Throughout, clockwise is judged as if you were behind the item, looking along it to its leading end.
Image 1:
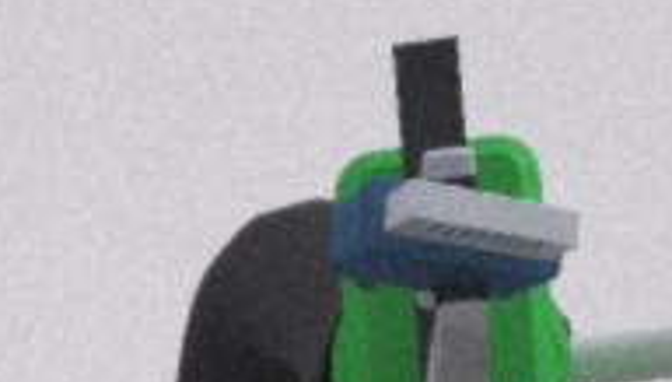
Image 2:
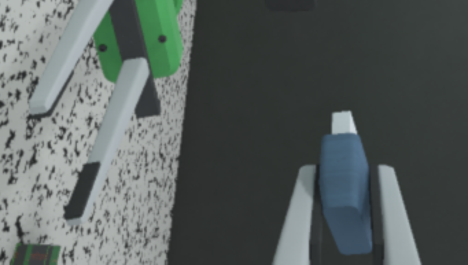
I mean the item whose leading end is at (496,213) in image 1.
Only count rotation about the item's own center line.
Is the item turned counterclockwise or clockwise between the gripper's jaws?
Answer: Counterclockwise
